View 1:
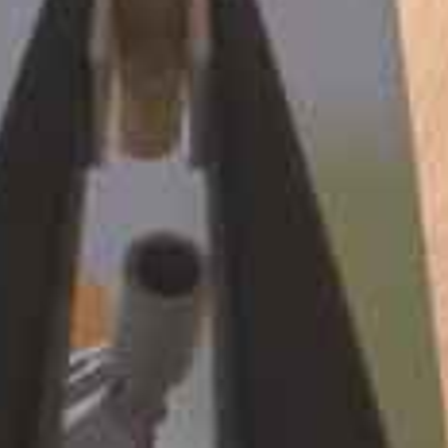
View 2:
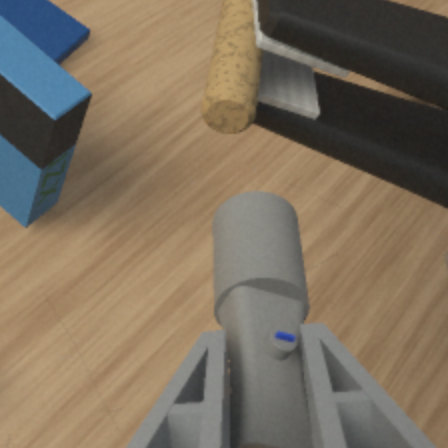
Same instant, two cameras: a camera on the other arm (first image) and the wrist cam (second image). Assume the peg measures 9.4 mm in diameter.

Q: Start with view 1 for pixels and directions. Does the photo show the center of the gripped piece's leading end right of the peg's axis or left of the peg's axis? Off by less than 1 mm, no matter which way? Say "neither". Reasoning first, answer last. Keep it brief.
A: Leading end at [168, 268], peg at [147, 139]
Gap along the axis ≈ 18.0 mm
Pushed straight on, it lands at [172, 189]
Its miss has a component of 27.2 px right
Scale that way ≈ 7.25 px/mm
Offset = 27.2 / 7.25 = 3.8 mm
Answer: right
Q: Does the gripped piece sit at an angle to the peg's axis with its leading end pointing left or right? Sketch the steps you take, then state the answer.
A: Leading end at [168, 268]
30 mm back along its center line: [141, 394]
If it were straight, that would be at [162, 378]
The difference has a component of 21.1 px left
At about 6.21 px/mm, that's 21.1 / 6.21 = 3.4 mm
Its back end leans asin(3.4 / 30) = 7° that way, so its leading end points right
Answer: right
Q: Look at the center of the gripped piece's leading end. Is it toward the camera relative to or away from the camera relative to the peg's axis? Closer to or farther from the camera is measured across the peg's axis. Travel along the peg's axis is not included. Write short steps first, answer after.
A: View 1: leading end at [168, 268], peg at [147, 139]
View 2: leading end at [255, 222], peg at [227, 116]
Let g be the gap along the axis, d the offset away from view 1's camera, and s the offset to the right in view 1
s ≈ 3.7 mm
In view 1 it looks 18.2 mm out along the axis: 0.65 g - 0.76 d + 0.01 s = 18.2
In view 2 it looks 7.3 mm across the axis (right is positive): -0.96 d - 0.26 s = 7.3
Solving: g = 17.9 mm, d = -8.6 mm
Answer: toward
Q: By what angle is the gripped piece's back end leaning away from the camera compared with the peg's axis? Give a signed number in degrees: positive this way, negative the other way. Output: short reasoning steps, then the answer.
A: Leading end at [168, 268]
30 mm back along its center line: [141, 394]
If it were straight, that would be at [162, 378]
The difference has a component of 17.5 px toward the camera
At about 6.09 px/mm, that's 17.5 / 6.09 = 2.9 mm
Its back end leans asin(2.9 / 30) = 6° that way, so its leading end points away from the camera
Answer: -6
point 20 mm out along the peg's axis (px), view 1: [145, 226]
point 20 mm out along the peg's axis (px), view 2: [213, 198]
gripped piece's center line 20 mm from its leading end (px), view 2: [262, 317]
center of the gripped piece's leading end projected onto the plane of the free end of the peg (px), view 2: [263, 149]
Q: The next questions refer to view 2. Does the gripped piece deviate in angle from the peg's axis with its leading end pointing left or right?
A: left
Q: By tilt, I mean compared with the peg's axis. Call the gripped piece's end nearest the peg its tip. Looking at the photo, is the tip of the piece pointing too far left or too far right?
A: It's pointing too far left.
